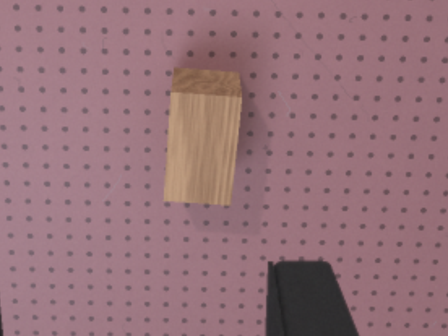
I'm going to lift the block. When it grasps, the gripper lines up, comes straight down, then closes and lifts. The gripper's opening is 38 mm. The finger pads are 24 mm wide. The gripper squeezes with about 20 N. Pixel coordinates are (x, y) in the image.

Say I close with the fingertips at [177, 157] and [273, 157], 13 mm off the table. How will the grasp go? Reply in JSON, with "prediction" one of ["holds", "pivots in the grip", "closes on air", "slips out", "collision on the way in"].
{"prediction": "collision on the way in"}
